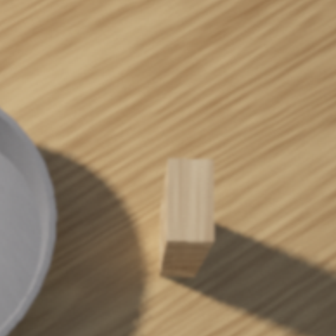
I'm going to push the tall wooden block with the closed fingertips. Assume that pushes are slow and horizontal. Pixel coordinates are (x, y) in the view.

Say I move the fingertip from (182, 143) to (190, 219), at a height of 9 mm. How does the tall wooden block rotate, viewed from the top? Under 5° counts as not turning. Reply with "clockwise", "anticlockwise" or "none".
clockwise
